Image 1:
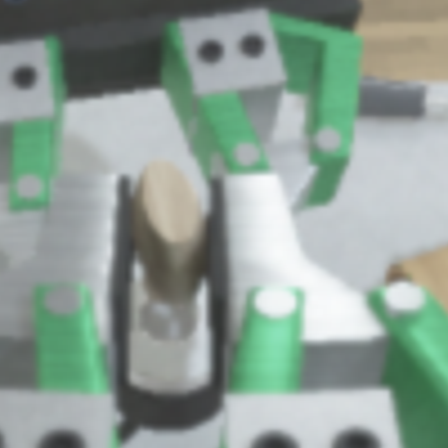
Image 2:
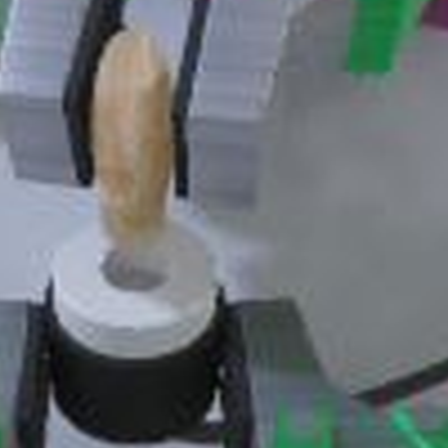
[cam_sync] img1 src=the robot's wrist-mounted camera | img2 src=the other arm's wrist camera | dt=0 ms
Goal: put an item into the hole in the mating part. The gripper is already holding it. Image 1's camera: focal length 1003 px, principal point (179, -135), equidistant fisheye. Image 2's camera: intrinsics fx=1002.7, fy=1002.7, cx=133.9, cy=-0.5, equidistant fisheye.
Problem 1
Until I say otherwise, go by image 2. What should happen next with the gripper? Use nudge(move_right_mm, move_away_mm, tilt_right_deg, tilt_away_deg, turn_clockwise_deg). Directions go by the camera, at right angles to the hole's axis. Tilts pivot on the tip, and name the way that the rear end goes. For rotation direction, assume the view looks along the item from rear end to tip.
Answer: nudge(0.3, 2.0, 0, 0, 0)
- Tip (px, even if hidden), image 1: (169, 281)
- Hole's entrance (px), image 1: (169, 316)
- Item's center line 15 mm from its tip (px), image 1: (169, 236)
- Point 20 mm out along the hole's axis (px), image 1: (169, 260)
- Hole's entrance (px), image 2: (135, 266)
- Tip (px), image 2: (133, 227)
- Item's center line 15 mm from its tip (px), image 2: (133, 132)
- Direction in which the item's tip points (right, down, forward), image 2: [0.00, 0.88, 0.47]
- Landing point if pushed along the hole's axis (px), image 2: (133, 276)
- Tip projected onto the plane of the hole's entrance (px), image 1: (168, 304)
